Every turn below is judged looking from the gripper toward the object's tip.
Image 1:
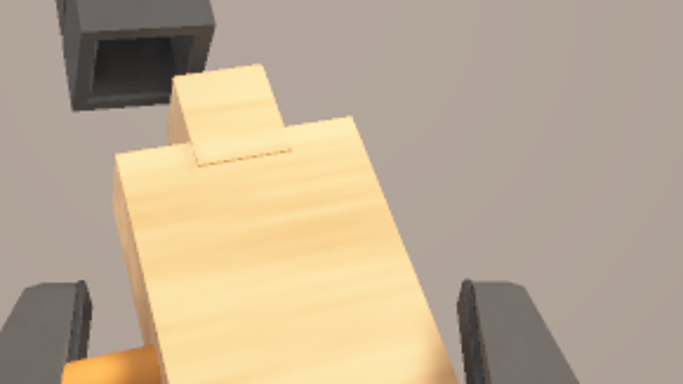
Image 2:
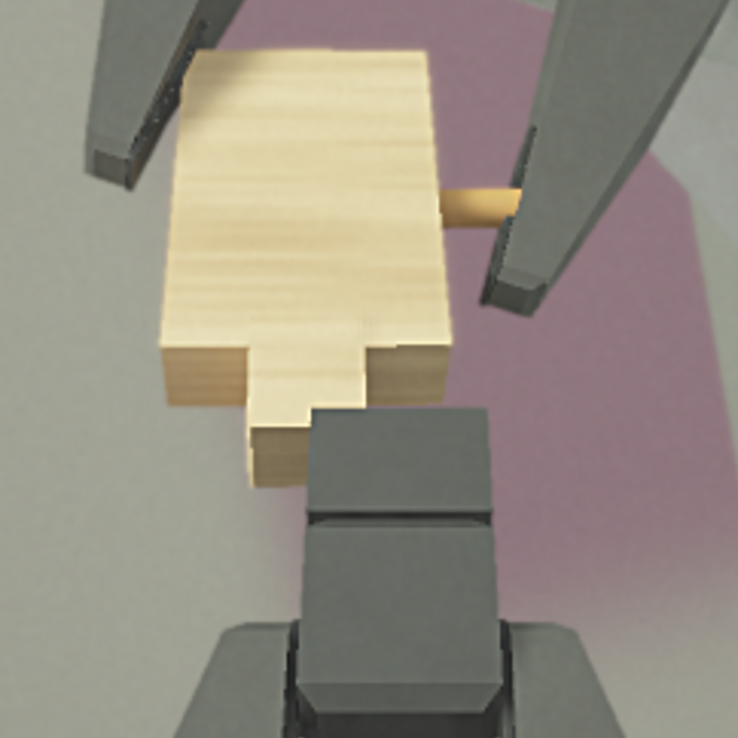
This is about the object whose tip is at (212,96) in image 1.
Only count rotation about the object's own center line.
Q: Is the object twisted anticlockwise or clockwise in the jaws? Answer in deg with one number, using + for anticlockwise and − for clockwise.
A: -9
